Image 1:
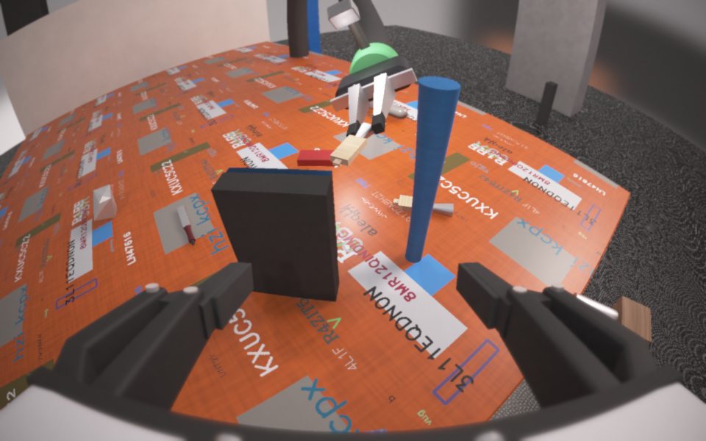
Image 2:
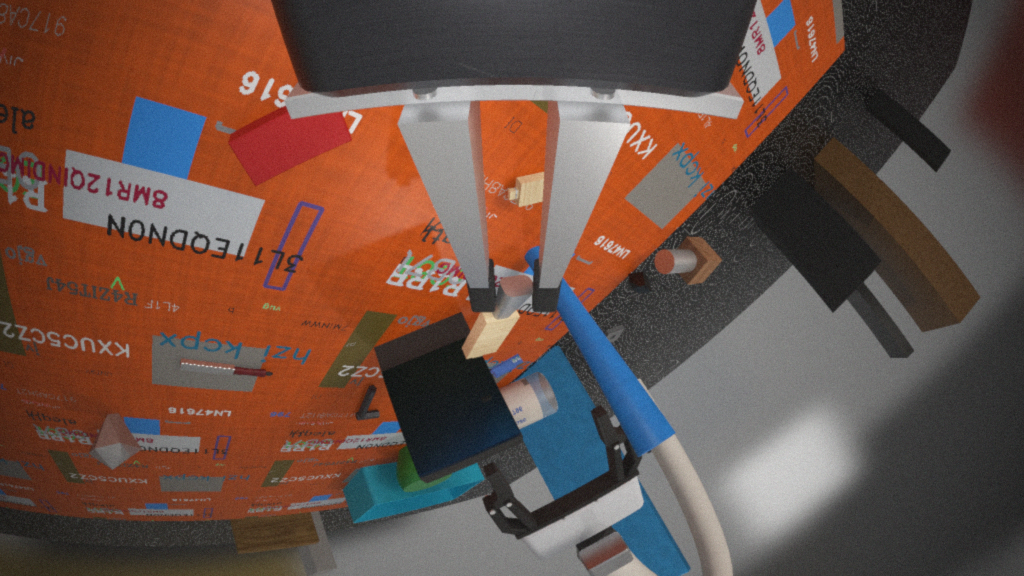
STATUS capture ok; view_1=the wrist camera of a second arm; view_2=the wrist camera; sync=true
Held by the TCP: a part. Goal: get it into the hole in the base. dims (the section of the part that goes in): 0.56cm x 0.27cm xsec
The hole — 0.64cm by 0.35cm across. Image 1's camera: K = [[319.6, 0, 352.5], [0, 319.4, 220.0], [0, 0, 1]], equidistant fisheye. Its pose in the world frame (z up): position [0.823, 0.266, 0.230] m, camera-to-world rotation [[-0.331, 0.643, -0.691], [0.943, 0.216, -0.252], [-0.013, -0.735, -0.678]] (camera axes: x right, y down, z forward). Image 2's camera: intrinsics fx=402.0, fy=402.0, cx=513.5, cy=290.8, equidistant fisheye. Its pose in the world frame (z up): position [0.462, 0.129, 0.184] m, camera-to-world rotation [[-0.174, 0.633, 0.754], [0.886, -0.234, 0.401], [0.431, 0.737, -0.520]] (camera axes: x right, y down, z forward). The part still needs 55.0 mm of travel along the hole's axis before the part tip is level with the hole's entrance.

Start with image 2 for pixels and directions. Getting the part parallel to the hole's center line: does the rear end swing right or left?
left

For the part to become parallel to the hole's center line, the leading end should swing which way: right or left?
right

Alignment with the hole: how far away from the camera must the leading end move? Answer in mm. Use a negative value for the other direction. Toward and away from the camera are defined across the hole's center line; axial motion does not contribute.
-3

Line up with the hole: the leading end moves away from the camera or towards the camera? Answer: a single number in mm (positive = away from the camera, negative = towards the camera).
-3

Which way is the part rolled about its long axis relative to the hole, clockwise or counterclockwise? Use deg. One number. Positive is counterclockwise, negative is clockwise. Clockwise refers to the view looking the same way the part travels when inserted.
-0.8

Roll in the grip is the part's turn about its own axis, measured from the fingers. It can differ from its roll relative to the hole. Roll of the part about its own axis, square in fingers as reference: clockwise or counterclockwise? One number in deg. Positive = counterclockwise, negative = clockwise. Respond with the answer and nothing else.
25.3
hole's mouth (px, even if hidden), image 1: x=320, y=207
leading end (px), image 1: x=335, y=164
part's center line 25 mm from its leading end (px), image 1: x=351, y=147
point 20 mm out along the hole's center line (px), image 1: x=325, y=188
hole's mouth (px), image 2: x=486, y=398
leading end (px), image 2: x=476, y=354
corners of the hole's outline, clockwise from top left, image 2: x=480, y=398, x=490, y=393, x=492, y=398, x=482, y=402
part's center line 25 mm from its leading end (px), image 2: x=491, y=329
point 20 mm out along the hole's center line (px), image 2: x=483, y=386
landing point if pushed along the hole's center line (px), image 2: x=485, y=393
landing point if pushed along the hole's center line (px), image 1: x=322, y=211
